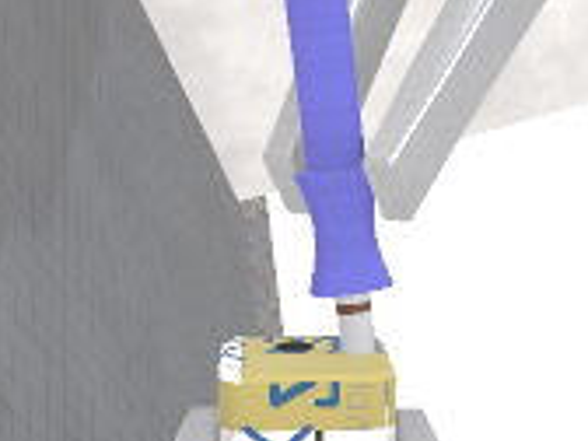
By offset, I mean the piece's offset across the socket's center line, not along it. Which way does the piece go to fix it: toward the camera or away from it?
Away from the camera, 3.9 mm.
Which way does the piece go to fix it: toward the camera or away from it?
Away from the camera, 3.9 mm.
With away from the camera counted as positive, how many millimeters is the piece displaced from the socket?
-3.9 mm
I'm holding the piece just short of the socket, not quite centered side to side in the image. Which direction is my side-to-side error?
Rightward.
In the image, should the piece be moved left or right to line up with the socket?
Left
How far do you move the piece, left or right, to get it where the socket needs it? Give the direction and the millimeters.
9.2 mm left
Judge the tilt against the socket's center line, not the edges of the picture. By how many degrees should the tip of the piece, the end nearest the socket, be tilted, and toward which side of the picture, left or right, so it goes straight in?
7.4° to the left
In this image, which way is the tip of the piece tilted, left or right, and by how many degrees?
Right, 7.4 degrees
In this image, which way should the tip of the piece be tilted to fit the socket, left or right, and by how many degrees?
Left, 7.4 degrees
